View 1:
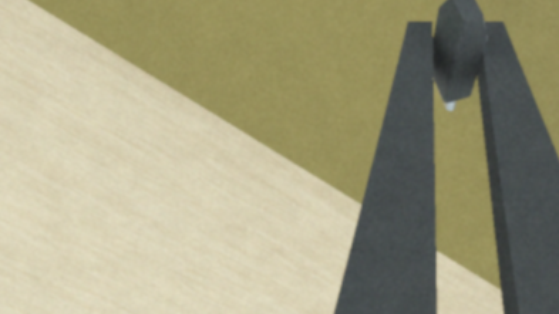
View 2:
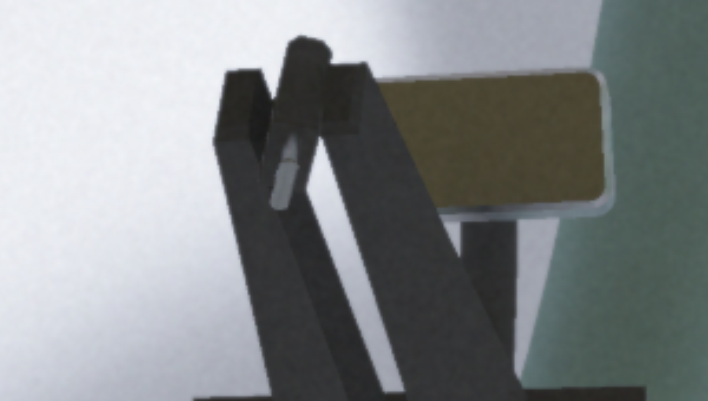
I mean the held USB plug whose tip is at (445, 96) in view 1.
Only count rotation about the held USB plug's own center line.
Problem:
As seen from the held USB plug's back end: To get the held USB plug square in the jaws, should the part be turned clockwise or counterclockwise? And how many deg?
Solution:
Clockwise, 21°
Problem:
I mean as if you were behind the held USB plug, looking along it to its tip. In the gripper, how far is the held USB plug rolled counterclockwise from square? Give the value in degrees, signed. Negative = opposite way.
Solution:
21
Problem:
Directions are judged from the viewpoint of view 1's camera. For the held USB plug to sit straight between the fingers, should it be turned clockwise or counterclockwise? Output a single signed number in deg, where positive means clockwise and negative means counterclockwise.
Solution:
21
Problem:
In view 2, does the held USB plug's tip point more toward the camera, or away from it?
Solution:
Toward
